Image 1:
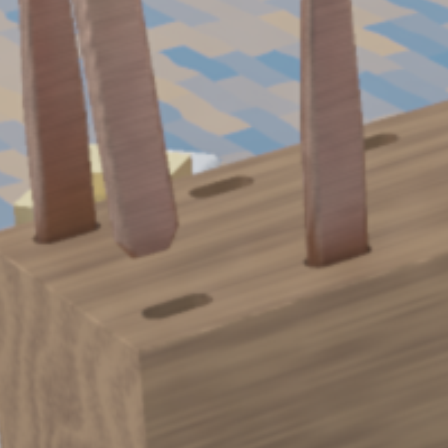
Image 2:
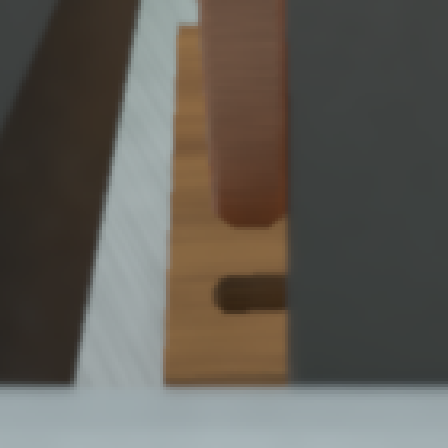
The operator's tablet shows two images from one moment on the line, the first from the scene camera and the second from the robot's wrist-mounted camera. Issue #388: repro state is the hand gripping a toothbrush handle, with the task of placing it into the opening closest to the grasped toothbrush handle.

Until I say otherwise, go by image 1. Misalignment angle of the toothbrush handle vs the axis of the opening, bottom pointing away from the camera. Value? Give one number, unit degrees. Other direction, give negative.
-9
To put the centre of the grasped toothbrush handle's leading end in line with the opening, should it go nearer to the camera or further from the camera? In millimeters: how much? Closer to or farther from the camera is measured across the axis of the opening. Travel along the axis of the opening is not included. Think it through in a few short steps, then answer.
Image 1: bottom at [150, 252], opening at [176, 306]
Image 2: bottom at [251, 220], opening at [256, 293]
Let g be the gap along the axis, d the offset away from image 1's camera, and s the offset to the right in image 1
s ≈ -4.2 mm
In image 1 it looks 10.4 mm out along the axis: 0.9 g + 0.43 d = 10.4
In image 2 it looks 10.7 mm out along the axis: 0.39 g + 0.8 d - 0.45 s = 10.7
Solving: g = 8.2 mm, d = 7.0 mm
Final answer: 7.0 mm nearer
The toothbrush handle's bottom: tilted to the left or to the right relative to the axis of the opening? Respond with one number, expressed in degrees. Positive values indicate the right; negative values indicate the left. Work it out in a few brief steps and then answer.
Bottom at [150, 252]
30 mm back along its center line: [123, 97]
If it were straight, that would be at [137, 103]
The difference has a component of 14.1 px to the left
At about 5.44 px/mm, that's 14.1 / 5.44 = 2.6 mm
Its upper end leans asin(2.6 / 30) = 5° that way, so its bottom points to the right
Final answer: 5
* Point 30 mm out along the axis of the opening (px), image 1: [165, 157]
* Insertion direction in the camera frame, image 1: [0.06, 0.88, 0.47]
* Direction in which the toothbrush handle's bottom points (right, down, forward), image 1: [0.15, 0.93, 0.33]
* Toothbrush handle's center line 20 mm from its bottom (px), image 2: [248, 139]
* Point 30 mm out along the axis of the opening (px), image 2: [252, 205]
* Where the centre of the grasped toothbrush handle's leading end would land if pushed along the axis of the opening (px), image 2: [252, 243]
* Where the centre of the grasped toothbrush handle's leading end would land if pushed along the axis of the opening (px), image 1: [153, 292]
